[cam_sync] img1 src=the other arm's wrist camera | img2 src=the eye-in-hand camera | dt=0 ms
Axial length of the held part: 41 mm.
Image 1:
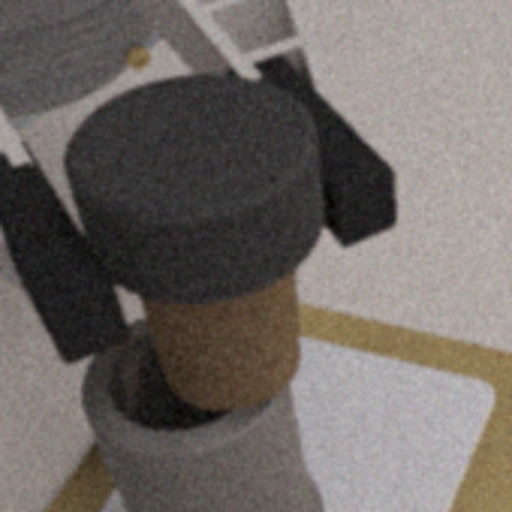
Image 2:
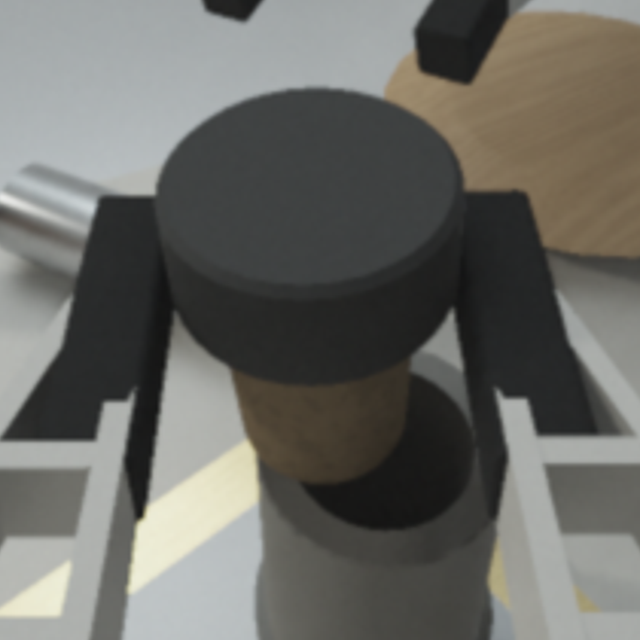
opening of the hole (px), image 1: (183,373)
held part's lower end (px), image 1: (233,359)
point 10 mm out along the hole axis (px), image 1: (170,329)
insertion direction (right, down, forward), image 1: [0.05, 0.64, 0.76]
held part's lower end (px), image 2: (323,407)
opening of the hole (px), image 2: (381,442)
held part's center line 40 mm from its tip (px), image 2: (308,183)
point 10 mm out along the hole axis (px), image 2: (383,395)
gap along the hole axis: 2.2 mm
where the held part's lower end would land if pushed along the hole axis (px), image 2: (323,417)
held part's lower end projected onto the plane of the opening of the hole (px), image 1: (235,369)
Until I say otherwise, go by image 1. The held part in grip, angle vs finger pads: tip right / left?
left
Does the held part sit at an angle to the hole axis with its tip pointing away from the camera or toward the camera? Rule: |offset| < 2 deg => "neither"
neither
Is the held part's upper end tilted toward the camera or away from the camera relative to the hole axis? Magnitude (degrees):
0 deg
